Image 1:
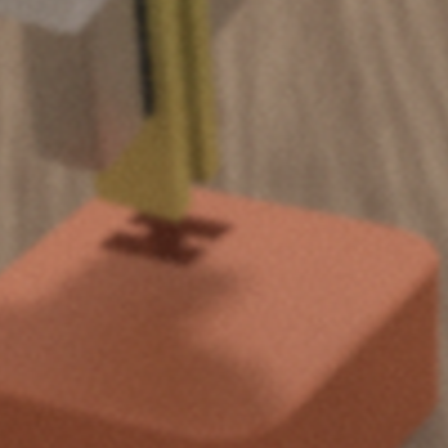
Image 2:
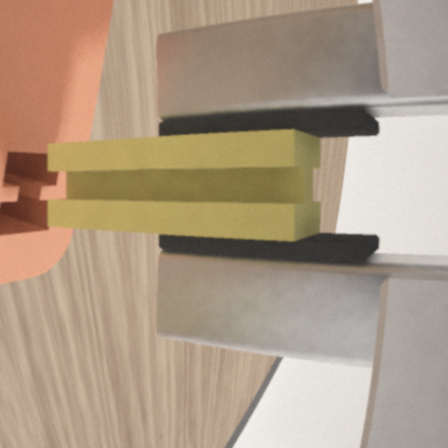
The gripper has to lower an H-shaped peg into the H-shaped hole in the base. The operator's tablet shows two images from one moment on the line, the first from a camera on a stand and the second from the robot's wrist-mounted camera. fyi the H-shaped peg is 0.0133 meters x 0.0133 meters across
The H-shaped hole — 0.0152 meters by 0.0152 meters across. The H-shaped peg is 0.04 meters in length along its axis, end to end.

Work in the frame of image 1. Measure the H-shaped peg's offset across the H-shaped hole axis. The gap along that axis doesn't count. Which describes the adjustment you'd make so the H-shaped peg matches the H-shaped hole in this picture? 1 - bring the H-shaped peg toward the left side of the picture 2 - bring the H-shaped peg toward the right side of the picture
2

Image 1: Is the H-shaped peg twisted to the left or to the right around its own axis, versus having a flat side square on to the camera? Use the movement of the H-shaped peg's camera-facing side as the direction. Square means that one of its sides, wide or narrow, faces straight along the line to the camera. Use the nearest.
Left

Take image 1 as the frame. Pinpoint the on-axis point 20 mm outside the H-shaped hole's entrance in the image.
[162, 112]

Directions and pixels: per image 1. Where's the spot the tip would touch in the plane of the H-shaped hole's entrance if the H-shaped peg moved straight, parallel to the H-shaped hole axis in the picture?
[160, 248]

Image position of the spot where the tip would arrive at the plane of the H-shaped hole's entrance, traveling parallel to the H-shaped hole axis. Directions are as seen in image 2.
[29, 172]

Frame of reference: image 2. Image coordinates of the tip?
[74, 185]

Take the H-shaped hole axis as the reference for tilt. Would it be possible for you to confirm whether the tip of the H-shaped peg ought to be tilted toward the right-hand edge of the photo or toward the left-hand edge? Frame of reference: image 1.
It ought to be tilted toward the left-hand edge.

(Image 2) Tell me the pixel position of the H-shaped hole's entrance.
[29, 193]

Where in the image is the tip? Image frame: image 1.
[158, 183]

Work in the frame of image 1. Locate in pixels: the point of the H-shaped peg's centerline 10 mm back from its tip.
[153, 129]

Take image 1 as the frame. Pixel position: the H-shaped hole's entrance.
[165, 236]

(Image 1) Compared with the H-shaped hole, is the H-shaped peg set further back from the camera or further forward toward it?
Further forward

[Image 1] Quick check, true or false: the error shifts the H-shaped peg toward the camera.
True

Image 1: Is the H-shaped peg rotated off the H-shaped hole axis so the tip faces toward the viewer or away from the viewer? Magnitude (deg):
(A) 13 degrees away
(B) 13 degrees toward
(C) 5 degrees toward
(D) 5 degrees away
A

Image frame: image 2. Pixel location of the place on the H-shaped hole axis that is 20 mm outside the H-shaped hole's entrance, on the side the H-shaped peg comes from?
[121, 221]

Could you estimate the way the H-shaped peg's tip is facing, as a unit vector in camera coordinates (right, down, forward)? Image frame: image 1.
[0.12, 0.78, 0.61]

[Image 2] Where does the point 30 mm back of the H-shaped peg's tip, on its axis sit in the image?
[241, 185]
